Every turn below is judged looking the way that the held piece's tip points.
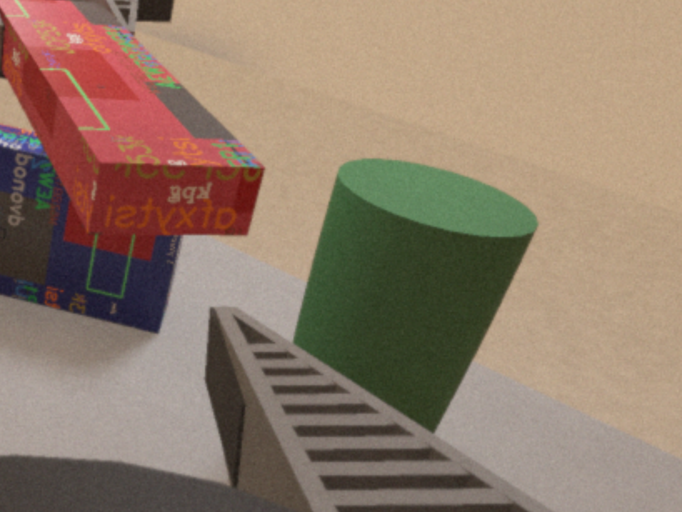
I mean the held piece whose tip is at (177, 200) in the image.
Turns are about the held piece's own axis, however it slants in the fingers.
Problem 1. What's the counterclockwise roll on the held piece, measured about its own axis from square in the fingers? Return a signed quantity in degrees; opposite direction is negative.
1.6
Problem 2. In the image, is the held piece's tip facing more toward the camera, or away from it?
Toward
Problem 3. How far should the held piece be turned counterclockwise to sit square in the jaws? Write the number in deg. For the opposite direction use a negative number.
-1.6
